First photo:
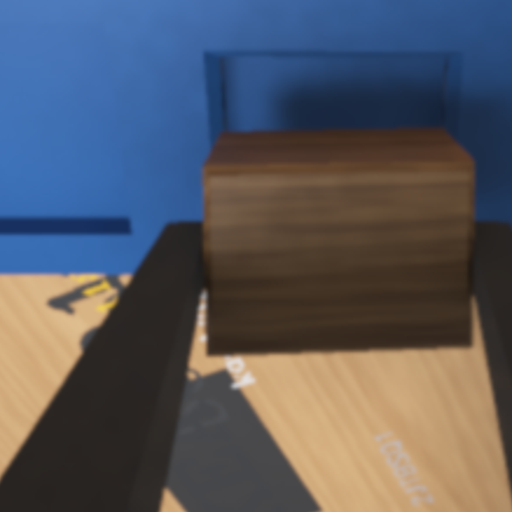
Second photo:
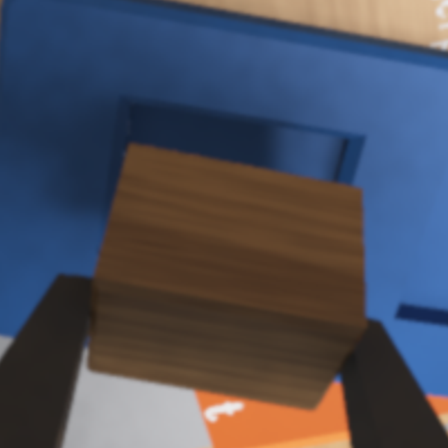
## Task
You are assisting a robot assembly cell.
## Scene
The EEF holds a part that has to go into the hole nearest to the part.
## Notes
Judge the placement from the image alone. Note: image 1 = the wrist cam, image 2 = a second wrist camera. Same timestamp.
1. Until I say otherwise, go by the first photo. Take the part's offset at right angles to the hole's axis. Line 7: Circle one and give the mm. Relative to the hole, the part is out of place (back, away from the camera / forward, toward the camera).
Back, away from the camera, 4.5 mm
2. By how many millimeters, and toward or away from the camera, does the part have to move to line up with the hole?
4.5 mm toward the camera.
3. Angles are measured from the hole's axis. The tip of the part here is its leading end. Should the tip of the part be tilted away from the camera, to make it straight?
No
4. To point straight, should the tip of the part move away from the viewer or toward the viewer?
toward
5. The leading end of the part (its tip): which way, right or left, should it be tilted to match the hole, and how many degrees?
Right, 2.5°
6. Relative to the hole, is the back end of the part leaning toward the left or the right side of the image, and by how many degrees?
Toward the right side, 2.5 degrees
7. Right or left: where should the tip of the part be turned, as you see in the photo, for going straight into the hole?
right
